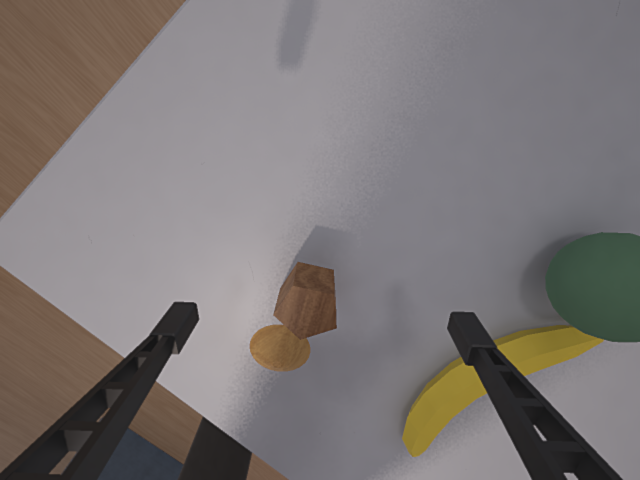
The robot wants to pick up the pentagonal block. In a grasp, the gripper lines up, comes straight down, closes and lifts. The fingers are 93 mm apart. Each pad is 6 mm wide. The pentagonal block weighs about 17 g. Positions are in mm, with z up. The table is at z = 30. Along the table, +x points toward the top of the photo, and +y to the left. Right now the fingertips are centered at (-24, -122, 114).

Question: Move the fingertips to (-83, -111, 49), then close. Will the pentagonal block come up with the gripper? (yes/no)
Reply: no

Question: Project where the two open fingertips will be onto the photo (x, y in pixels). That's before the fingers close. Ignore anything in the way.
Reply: (234, 323) and (380, 329)

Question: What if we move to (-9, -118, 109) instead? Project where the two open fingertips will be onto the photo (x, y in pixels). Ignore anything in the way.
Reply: (188, 268) and (440, 276)

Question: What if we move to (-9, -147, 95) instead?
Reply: (272, 252) and (502, 260)

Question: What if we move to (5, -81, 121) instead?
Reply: (49, 248) and (340, 258)

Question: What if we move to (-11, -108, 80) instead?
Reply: (192, 240) and (396, 247)

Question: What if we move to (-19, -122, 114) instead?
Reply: (196, 300) and (450, 309)

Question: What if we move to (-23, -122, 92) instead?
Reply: (217, 279) and (431, 287)

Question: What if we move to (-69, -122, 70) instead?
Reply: (240, 328) and (408, 335)
